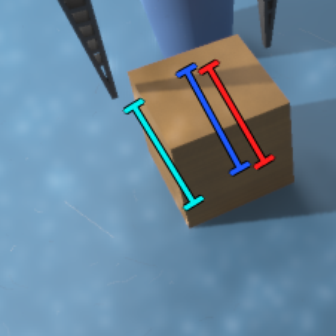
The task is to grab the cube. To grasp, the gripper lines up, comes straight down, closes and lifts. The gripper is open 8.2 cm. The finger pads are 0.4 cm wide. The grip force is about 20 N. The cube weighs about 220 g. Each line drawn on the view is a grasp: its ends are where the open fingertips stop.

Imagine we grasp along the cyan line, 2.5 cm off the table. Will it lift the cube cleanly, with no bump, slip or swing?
Yes
